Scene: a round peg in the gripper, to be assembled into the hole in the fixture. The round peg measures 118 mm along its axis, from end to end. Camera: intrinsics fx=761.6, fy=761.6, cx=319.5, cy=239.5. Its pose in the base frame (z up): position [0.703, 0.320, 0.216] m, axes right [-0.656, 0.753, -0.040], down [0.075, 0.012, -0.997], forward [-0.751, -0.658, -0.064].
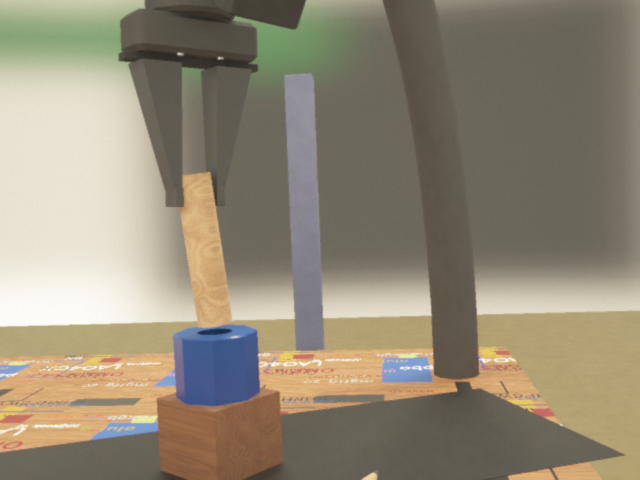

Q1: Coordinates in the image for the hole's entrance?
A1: (214, 331)
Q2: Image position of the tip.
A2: (215, 323)
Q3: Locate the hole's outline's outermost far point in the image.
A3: (214, 328)
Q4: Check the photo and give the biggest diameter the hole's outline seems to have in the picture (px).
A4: 35
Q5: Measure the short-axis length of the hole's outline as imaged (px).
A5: 6
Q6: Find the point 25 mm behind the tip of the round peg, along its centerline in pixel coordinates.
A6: (210, 292)
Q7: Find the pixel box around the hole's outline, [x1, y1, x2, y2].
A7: [197, 328, 232, 335]
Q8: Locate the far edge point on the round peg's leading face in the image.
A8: (215, 320)
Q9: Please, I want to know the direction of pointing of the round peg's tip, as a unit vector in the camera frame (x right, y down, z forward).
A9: [0.14, 0.99, 0.09]
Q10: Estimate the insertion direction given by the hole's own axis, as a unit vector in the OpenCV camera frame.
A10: [0.04, 1.00, 0.06]
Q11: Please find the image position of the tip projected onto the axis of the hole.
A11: (214, 323)
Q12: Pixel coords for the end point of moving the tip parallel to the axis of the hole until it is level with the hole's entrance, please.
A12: (215, 332)
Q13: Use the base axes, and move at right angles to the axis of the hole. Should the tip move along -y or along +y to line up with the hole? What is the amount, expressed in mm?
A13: 1.8 mm -y
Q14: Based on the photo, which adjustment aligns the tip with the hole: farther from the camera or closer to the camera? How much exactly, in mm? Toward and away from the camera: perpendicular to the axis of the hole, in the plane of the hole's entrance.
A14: Can't tell exactly from this view: probably between 2.0 mm closer and 17.0 mm farther. I'd look again from closer, or from another side.
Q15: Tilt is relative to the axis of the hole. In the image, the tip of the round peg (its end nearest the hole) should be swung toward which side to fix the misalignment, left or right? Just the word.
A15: left
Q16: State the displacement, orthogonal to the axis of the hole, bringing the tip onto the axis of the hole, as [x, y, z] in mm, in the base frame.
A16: [-0.4, -1.8, 0.0]
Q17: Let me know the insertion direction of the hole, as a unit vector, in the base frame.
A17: [0.00, 0.00, -1.00]
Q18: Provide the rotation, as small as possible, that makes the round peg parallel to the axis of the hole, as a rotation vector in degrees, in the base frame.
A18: [-3, -5, 0]
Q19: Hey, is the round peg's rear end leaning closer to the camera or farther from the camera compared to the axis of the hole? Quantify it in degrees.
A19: 1° closer
